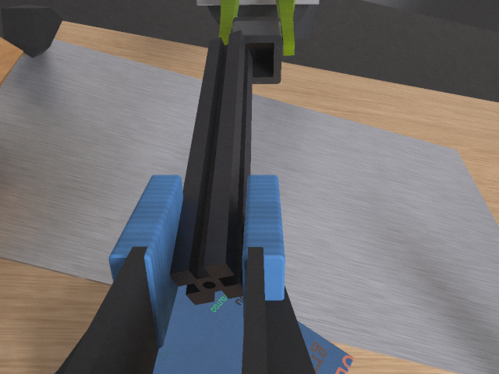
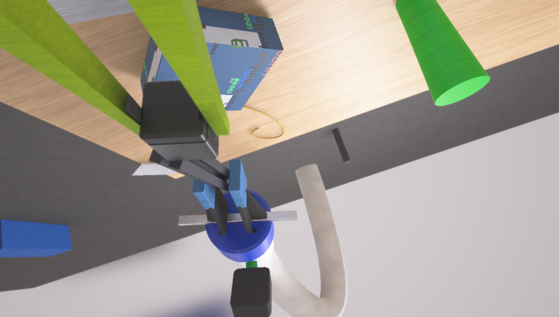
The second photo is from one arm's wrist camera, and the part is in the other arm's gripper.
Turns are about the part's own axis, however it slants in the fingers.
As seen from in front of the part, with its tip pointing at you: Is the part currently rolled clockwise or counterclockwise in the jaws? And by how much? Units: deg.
clockwise, 19.5 degrees

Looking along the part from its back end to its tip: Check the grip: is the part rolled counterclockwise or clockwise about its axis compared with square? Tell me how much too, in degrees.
counterclockwise, 19.5 degrees

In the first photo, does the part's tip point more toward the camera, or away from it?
away
